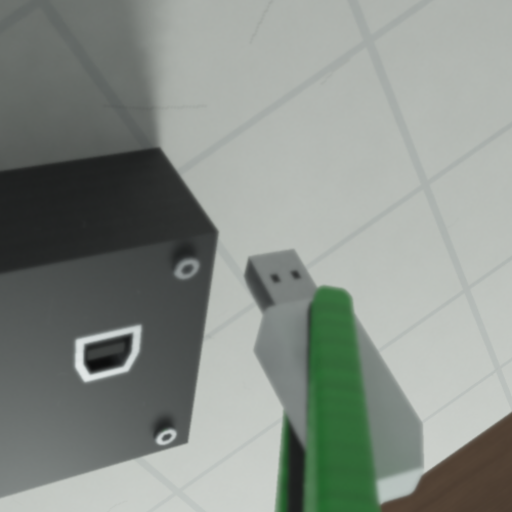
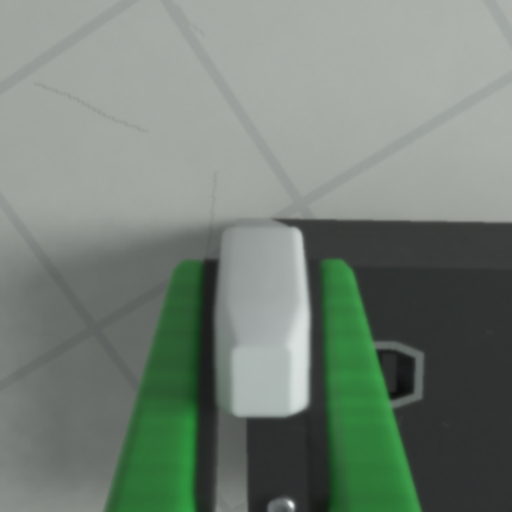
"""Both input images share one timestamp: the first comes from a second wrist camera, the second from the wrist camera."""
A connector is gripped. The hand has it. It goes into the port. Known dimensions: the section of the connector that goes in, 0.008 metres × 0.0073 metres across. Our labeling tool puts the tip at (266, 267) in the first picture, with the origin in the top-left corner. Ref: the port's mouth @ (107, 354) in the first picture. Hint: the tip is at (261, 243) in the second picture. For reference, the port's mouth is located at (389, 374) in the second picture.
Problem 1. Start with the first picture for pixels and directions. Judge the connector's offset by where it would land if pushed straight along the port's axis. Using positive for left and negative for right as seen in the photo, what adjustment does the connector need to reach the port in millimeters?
+29.3 mm

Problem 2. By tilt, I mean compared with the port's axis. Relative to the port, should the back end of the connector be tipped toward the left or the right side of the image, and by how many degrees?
Toward the right side, 4 degrees

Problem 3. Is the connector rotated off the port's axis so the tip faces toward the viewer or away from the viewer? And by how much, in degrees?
toward, 3 deg

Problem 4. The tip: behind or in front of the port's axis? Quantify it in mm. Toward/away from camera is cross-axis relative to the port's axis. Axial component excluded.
in front, 6.1 mm

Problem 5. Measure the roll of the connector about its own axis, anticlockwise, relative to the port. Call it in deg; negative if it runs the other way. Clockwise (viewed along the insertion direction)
-1

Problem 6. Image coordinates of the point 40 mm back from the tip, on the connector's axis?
(380, 466)

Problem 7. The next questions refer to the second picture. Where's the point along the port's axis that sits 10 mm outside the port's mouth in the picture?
(390, 402)

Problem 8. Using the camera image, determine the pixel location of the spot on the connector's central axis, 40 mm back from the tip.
(261, 366)

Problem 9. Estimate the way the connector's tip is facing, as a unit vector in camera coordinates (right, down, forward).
[0.00, -0.36, 0.93]

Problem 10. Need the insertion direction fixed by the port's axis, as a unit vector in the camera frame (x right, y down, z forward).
[0.08, -0.32, 0.94]

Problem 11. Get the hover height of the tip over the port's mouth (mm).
7.0 mm

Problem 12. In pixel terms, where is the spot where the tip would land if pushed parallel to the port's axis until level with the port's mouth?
(265, 229)

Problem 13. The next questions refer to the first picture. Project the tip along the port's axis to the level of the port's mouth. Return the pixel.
(247, 241)
